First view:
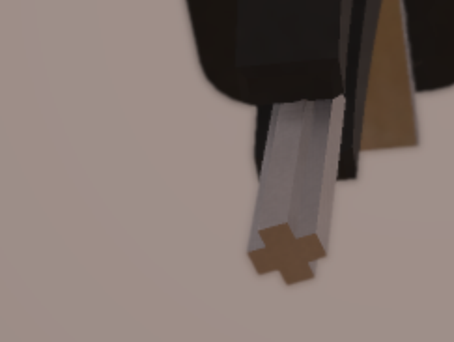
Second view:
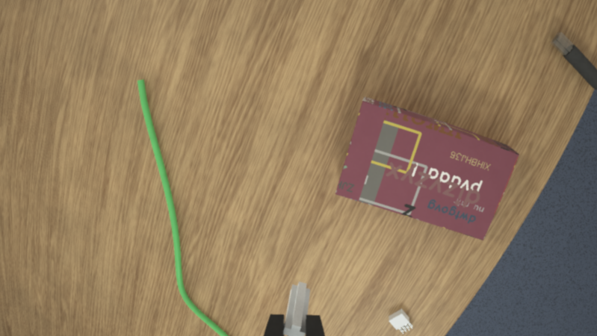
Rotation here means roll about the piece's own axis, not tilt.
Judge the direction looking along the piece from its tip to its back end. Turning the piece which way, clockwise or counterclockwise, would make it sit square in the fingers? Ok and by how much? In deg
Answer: Clockwise, 14.7°
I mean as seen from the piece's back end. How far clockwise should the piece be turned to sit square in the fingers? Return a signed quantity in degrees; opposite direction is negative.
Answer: -14.7
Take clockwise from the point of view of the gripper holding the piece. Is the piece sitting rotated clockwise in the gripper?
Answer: Yes
